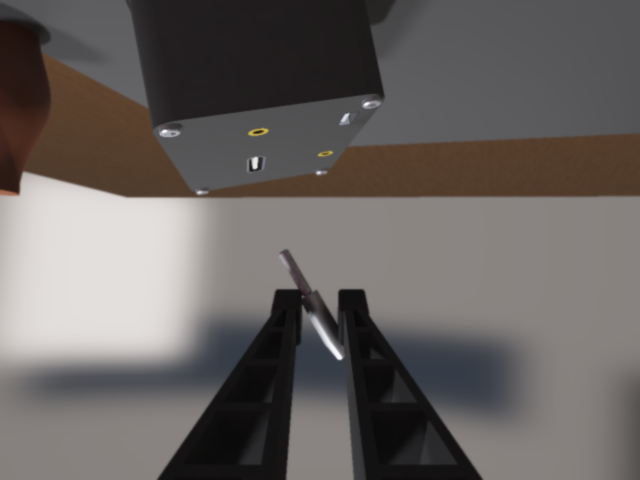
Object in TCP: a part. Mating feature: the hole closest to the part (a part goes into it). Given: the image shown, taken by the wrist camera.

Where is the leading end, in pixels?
(282, 251)

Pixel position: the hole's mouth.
(258, 132)

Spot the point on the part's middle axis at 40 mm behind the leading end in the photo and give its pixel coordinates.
(339, 347)

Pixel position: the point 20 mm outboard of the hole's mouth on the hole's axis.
(268, 185)

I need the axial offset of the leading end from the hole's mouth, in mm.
44 mm

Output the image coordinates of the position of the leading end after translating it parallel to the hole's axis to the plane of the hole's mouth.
(259, 131)

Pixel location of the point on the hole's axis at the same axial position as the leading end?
(281, 251)

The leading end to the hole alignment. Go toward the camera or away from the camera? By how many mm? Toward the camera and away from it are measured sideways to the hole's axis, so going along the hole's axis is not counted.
Away, 1 mm

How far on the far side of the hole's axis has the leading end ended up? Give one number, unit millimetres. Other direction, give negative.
-1

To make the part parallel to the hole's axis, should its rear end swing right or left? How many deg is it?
Left, 19.3 deg

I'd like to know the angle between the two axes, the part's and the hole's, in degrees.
19.3 deg
